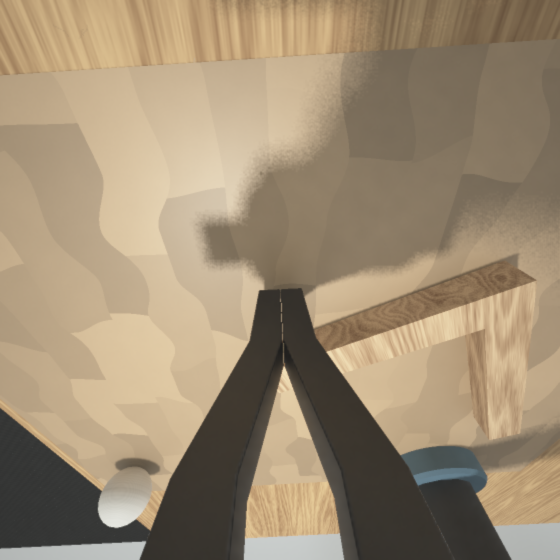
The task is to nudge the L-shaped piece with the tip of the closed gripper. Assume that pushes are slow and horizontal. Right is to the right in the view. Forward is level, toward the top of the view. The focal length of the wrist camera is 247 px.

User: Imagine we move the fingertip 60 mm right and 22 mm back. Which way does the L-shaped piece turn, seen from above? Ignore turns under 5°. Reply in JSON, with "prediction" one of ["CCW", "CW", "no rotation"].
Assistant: {"prediction": "no rotation"}
